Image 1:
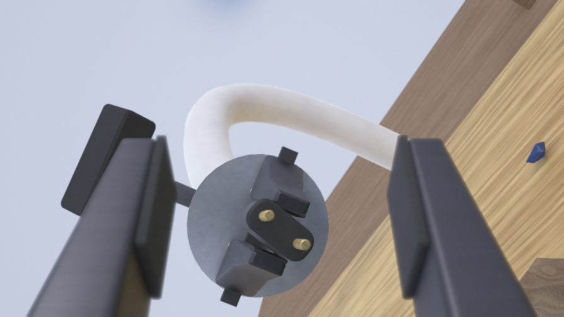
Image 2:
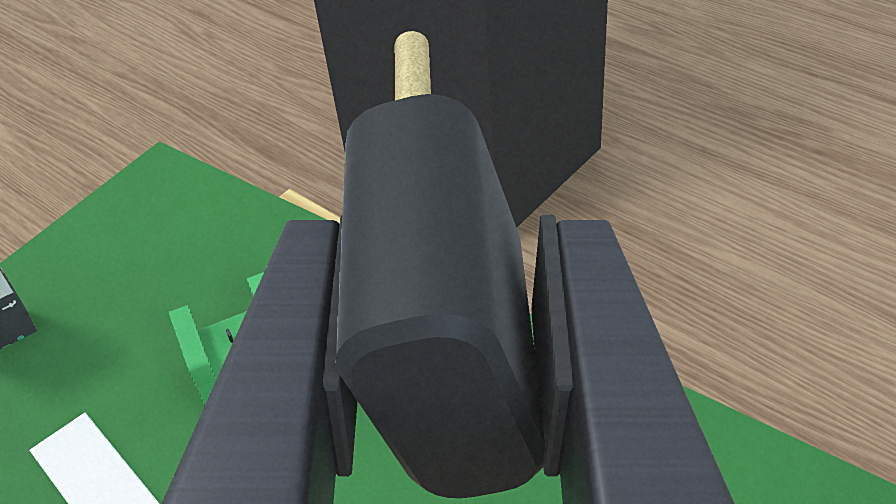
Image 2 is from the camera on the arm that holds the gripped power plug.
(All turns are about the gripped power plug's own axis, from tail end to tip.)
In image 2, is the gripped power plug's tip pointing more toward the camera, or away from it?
Away

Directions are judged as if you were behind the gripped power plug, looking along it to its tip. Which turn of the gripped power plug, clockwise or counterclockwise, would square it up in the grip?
Clockwise

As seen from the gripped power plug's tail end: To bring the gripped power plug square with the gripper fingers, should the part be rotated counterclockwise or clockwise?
Clockwise
